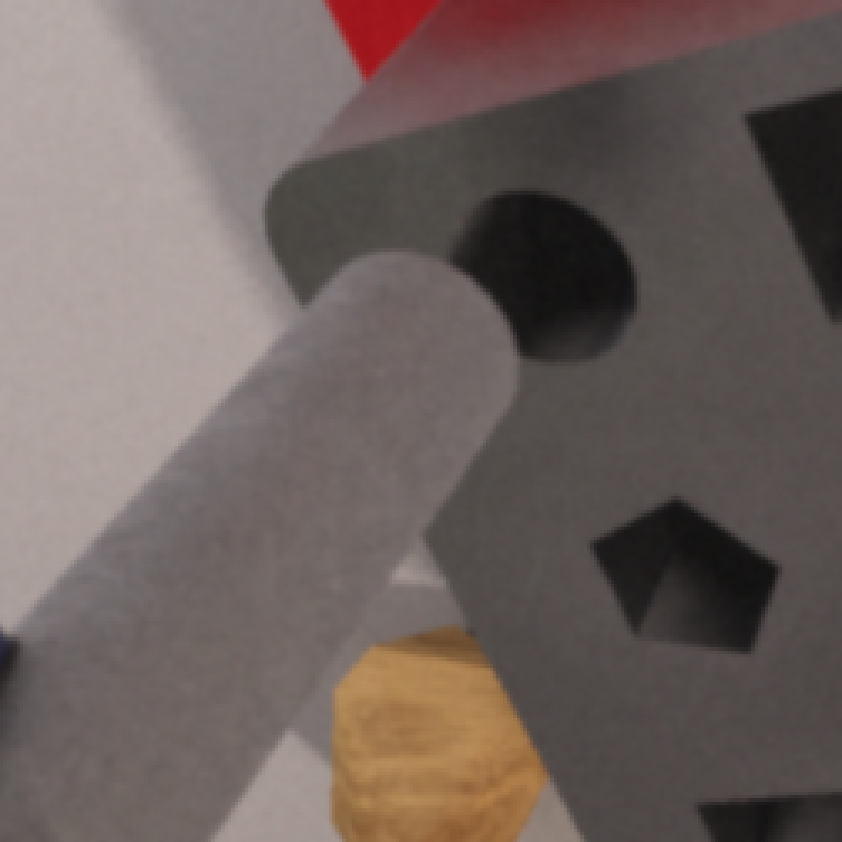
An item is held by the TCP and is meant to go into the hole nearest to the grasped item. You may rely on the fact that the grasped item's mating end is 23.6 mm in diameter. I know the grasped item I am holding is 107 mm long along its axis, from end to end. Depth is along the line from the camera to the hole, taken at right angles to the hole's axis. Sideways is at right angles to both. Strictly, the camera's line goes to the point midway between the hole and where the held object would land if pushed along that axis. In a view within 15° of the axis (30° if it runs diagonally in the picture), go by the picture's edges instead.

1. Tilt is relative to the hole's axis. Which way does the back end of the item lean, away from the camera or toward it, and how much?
Toward the camera, 1.9 degrees.
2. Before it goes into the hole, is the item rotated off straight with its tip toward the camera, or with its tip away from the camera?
It's rotated with its tip away from the camera.
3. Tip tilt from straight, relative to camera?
1.9° away from the camera.
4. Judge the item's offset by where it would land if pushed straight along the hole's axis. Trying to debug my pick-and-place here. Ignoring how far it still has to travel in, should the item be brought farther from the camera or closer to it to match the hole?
Farther
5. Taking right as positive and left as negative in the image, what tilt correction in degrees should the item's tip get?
-2.1°
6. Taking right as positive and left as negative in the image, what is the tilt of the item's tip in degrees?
2.1°
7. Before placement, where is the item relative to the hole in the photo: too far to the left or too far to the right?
It's too far to the left.
